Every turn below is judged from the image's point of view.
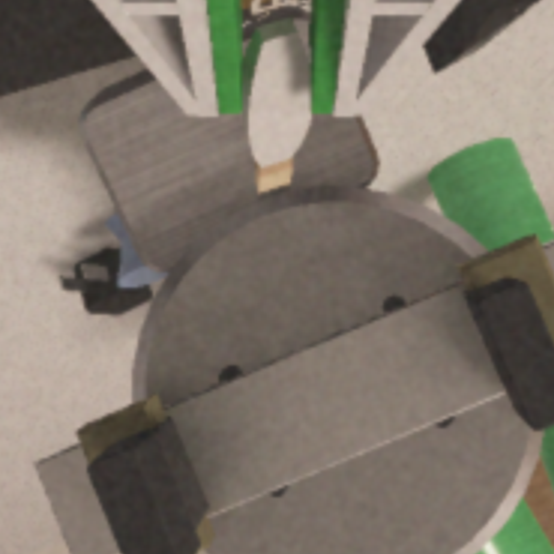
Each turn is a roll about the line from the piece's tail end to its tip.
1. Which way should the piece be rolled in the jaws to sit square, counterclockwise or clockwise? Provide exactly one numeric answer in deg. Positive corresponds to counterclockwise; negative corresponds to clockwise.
-20
